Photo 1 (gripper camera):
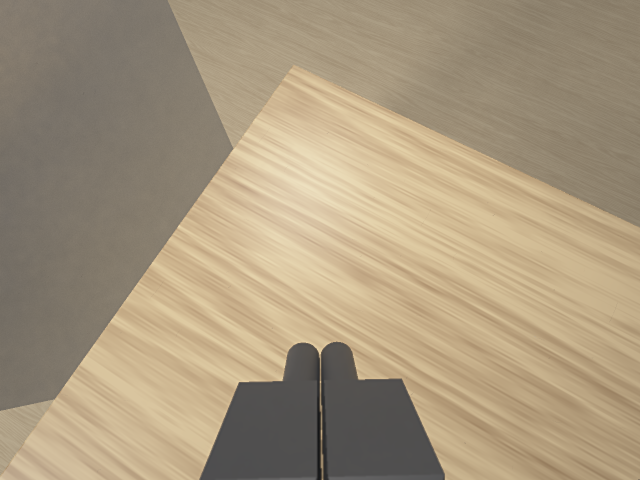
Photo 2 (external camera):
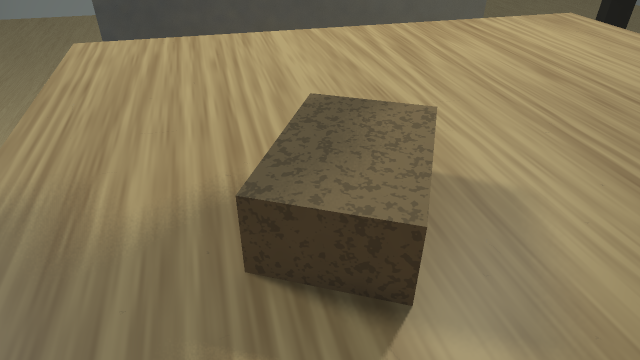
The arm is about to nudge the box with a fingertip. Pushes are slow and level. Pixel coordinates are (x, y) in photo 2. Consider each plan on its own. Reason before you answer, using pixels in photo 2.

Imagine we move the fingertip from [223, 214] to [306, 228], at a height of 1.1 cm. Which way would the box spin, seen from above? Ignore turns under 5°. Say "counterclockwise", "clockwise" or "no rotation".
Center of mass: [352, 180]
Looking along the push, its line passes 2.8 cm right of the center of mass.
Pushing on the right turns it counterclockwise.
Answer: counterclockwise

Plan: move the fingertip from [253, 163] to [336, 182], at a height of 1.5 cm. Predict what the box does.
Center of mass: [352, 180]
The line of the push goes through the center of mass.
That leaves almost no lever to turn it.
Answer: It slides along with almost no turn.

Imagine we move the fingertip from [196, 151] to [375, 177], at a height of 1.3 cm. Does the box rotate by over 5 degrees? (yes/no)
Center of mass: [352, 180]
Looking along the push, its line passes 1.2 cm left of the center of mass.
Pushing on the left turns it clockwise.
Answer: yes

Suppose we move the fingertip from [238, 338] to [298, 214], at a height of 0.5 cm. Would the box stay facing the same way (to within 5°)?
Center of mass: [352, 180]
Looking along the push, its line passes 2.0 cm left of the center of mass.
Pushing on the left turns it clockwise.
Answer: No

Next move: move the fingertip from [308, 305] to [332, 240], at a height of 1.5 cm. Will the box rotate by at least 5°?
Center of mass: [352, 180]
The line of the push goes through the center of mass.
That leaves almost no lever to turn it.
Answer: No.
